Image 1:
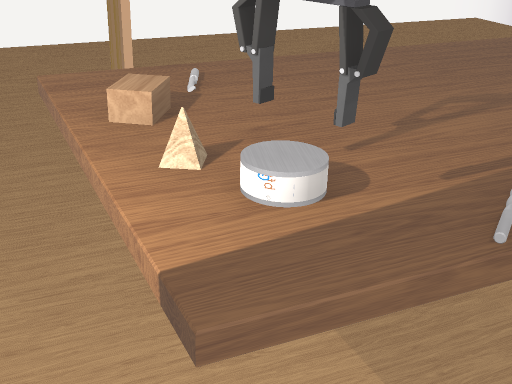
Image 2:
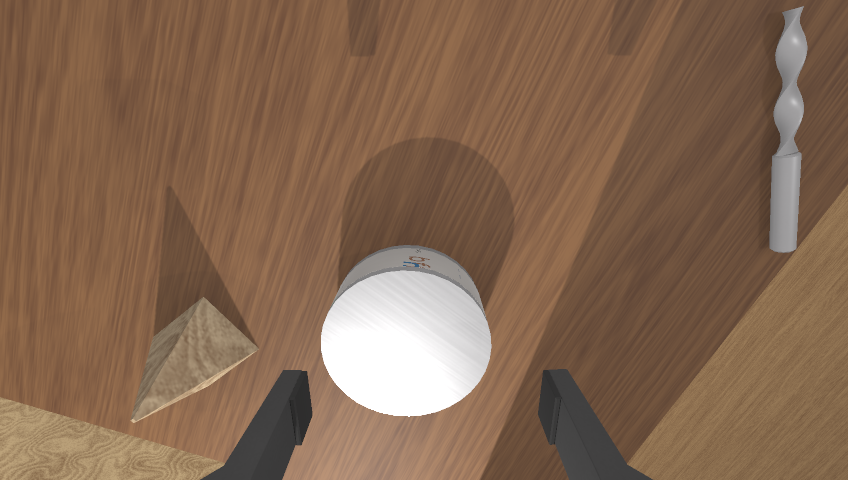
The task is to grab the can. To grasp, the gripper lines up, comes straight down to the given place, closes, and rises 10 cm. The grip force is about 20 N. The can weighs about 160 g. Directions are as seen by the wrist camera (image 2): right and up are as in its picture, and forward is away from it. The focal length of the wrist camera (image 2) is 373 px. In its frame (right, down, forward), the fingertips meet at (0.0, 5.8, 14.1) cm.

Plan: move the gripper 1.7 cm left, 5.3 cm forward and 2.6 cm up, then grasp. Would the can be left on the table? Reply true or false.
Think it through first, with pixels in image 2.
Open fingertips: (308, 302) and (476, 301)
Their height above the table: 2.0 cm
Way in: a finger hits the can at (481, 309).
Answer: true
